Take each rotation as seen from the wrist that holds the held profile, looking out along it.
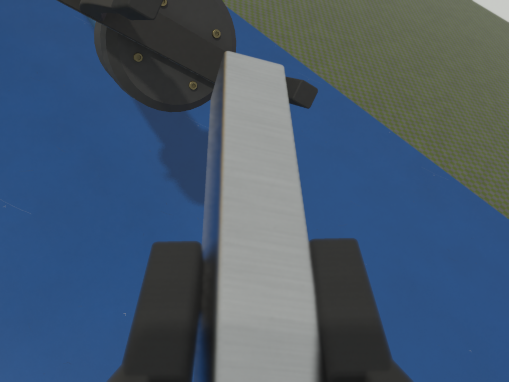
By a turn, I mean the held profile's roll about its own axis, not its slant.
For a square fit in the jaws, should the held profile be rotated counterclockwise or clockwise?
counterclockwise

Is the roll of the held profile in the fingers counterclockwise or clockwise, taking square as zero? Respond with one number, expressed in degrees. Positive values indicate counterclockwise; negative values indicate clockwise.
-17.8
